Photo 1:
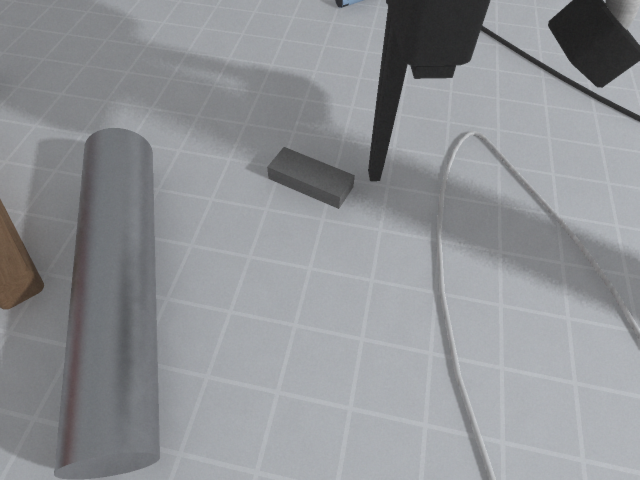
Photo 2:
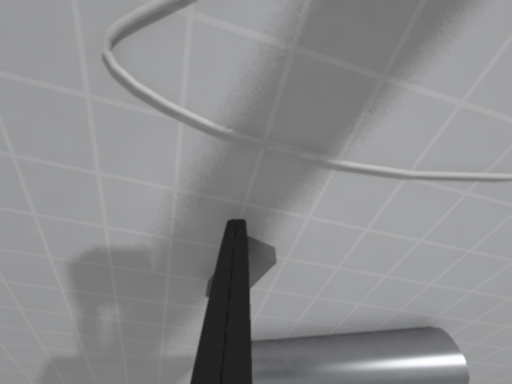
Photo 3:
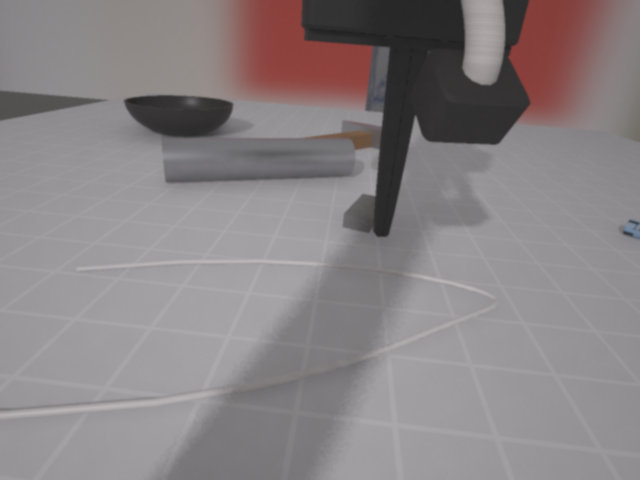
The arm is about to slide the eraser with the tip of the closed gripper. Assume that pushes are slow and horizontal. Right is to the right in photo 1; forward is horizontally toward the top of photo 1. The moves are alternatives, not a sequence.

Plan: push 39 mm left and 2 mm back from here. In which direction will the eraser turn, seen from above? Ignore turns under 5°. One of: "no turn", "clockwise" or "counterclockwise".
clockwise

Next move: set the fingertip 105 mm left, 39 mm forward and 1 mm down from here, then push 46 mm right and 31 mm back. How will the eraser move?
It slides along with almost no turn.

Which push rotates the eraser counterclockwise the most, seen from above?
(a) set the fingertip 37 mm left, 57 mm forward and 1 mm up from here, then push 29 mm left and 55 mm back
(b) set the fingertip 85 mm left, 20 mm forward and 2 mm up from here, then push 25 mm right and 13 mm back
(a)

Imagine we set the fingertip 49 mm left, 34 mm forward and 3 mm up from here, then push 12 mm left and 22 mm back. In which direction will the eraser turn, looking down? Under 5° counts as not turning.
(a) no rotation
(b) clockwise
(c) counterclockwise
c

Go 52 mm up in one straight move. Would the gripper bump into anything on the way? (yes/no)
no

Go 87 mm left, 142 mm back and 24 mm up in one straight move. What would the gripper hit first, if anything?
Nothing

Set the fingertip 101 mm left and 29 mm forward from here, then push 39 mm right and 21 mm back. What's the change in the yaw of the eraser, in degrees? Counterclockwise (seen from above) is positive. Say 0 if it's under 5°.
0

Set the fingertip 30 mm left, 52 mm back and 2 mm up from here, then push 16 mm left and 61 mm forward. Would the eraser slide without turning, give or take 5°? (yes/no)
no

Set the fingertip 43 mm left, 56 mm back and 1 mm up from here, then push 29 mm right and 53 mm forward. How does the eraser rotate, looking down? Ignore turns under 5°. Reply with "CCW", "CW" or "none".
CCW

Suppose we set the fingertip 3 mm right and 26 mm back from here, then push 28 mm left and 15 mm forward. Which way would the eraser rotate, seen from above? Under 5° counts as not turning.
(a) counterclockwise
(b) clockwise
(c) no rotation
c

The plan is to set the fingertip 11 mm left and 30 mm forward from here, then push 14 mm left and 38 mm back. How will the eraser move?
It slides, and turns clockwise by about 20° (seen from above).

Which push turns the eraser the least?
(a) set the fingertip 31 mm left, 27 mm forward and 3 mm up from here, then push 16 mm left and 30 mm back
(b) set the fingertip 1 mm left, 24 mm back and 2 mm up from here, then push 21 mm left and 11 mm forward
(b)

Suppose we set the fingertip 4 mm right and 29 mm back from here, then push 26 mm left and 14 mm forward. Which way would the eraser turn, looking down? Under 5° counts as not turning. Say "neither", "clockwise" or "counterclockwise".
neither

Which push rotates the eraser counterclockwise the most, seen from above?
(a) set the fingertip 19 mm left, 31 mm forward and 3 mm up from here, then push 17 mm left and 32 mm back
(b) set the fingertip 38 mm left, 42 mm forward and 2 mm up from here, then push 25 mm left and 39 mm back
(b)
